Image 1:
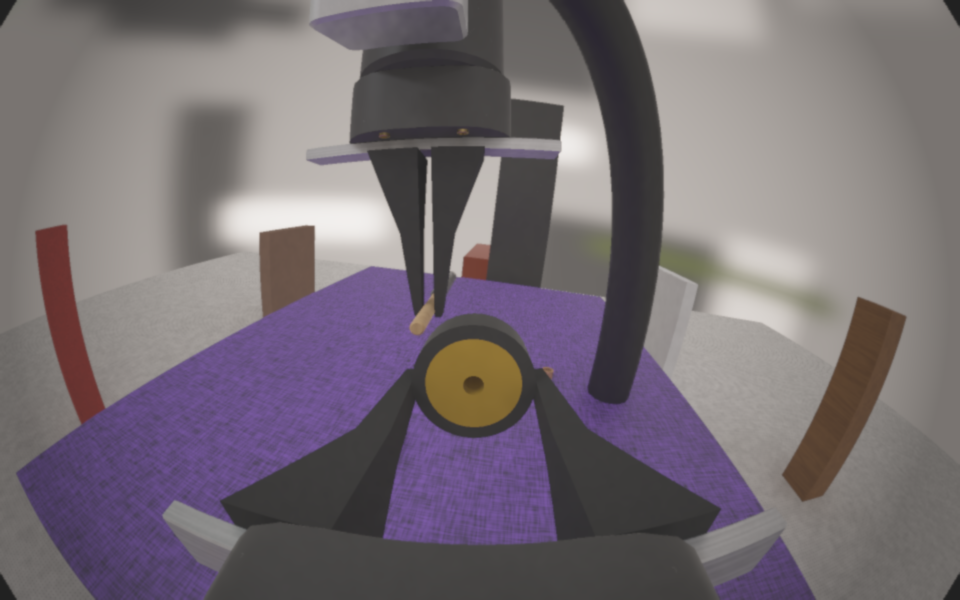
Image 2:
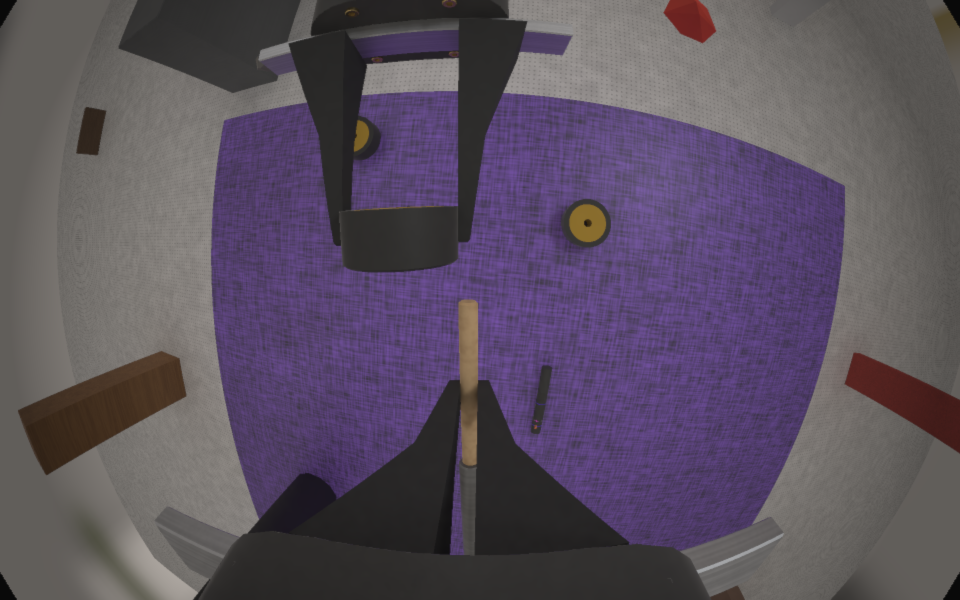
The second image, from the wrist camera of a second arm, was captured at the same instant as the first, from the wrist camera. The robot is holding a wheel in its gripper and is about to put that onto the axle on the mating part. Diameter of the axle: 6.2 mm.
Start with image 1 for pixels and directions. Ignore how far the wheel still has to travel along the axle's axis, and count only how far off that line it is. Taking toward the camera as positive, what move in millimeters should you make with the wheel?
3 mm
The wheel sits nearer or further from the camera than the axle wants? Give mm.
Further, 3 mm.
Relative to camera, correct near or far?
Near
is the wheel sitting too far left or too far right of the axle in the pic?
too far right
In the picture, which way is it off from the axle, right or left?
right
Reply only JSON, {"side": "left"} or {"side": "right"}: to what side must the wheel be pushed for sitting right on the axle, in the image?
{"side": "left"}
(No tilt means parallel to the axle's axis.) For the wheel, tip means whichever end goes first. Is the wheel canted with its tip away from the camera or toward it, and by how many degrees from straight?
Tip away from the camera, 2°
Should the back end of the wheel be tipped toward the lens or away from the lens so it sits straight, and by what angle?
Away from the lens, 2°
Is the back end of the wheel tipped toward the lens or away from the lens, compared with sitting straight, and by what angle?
Toward the lens, 2°
